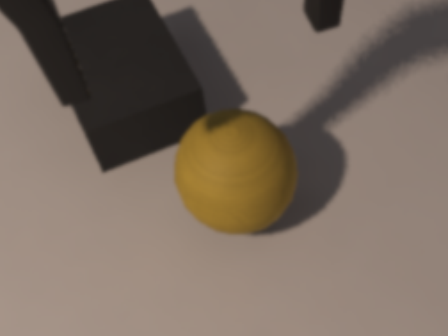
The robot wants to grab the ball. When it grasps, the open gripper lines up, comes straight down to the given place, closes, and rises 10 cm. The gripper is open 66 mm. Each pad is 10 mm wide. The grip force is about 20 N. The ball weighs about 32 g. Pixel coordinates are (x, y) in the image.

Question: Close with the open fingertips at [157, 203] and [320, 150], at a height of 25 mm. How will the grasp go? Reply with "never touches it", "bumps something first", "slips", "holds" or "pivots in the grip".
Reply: holds
